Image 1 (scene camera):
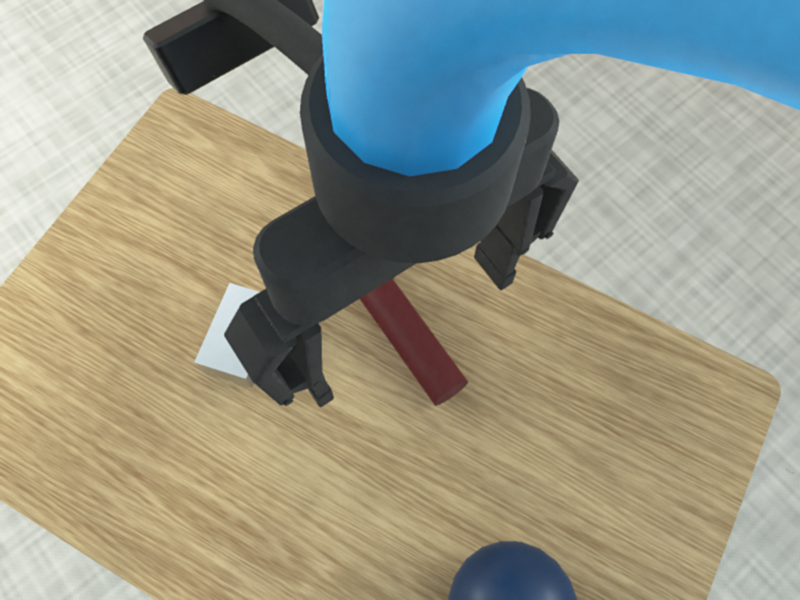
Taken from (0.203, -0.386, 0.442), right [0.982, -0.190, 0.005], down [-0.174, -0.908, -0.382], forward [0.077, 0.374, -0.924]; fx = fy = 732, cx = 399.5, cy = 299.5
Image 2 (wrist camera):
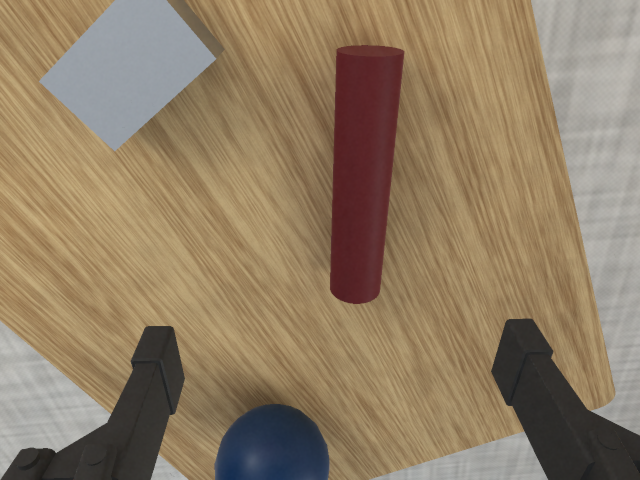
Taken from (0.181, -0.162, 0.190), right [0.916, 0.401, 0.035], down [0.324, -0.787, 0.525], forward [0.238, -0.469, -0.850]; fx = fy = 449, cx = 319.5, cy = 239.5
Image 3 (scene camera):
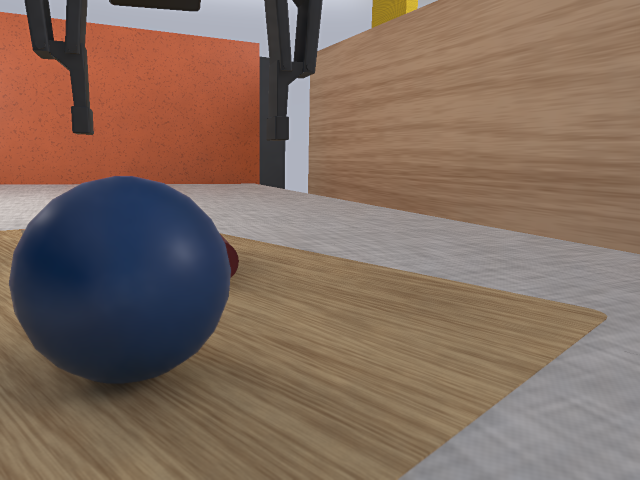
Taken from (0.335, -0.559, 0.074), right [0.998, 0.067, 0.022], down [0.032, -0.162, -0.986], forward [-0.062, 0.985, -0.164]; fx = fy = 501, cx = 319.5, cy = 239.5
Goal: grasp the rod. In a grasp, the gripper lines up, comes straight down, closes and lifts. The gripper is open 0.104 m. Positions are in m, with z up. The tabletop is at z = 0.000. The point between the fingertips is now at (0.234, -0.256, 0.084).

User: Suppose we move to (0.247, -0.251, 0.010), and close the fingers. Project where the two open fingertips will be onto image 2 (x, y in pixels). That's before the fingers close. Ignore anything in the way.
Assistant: (247, 235) and (468, 232)

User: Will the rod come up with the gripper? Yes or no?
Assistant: Yes
